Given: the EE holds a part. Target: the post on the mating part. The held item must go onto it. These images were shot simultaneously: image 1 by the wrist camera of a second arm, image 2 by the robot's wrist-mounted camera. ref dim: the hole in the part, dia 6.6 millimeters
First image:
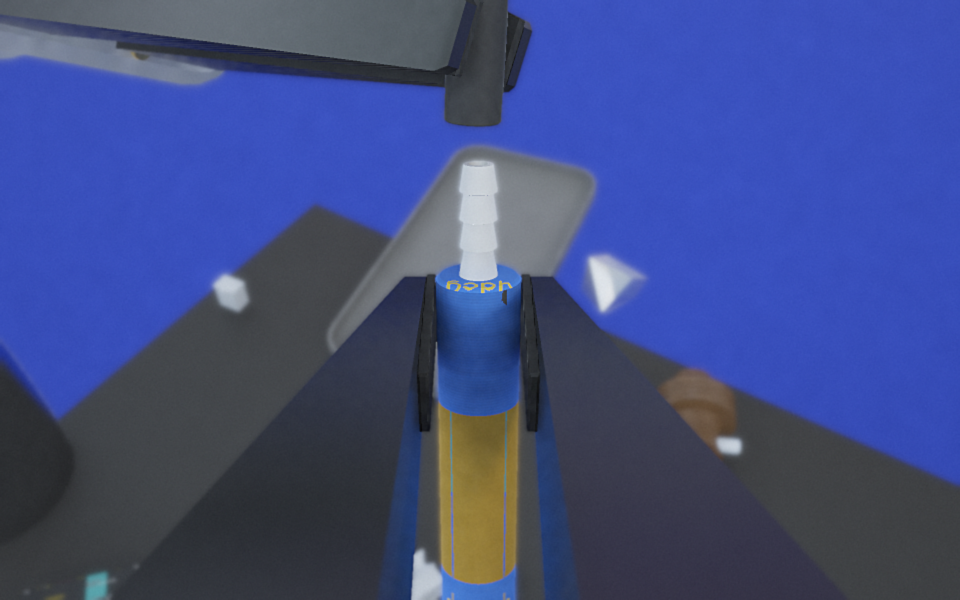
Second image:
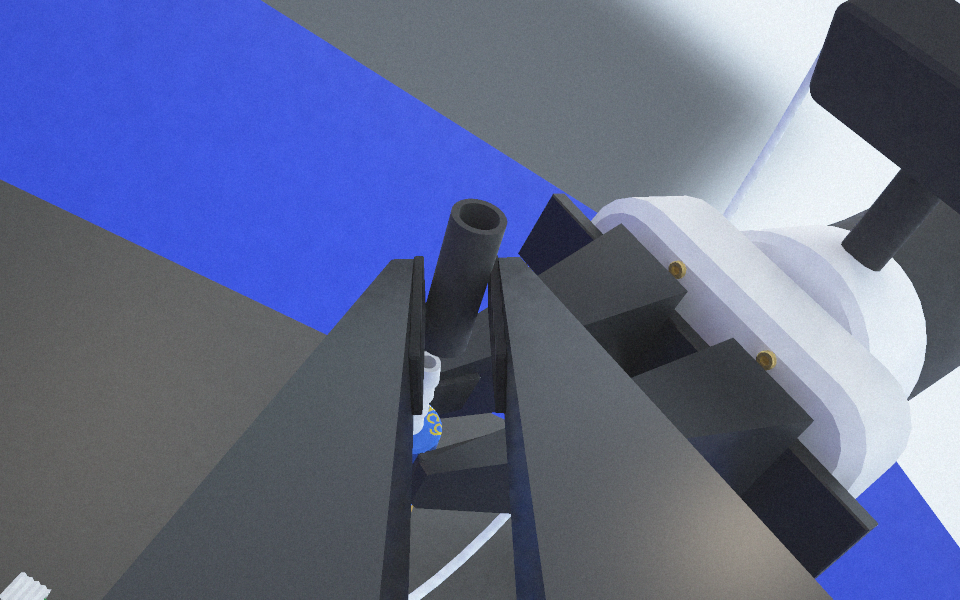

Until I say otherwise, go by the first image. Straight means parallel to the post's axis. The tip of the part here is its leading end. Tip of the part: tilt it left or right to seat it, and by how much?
Right by 3°
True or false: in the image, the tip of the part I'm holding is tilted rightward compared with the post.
False
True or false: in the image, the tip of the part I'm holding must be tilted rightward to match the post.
True
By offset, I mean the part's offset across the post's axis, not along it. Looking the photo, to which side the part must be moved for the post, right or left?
Right
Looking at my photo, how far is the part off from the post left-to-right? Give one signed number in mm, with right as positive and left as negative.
-0.9 mm
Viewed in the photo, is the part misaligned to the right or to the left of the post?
Left
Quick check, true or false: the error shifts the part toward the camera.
True
